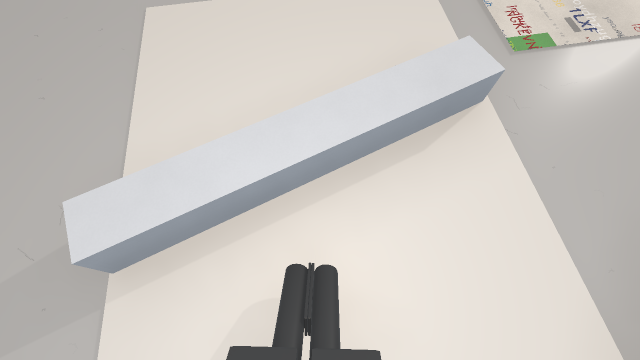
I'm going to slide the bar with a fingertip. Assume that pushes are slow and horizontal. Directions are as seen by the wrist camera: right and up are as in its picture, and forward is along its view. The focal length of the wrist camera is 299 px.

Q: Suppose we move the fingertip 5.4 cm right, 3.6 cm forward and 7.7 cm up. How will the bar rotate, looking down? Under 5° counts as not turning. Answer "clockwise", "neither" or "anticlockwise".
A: anticlockwise

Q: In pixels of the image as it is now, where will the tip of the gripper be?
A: (413, 106)

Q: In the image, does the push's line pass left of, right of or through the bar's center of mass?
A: Right of it
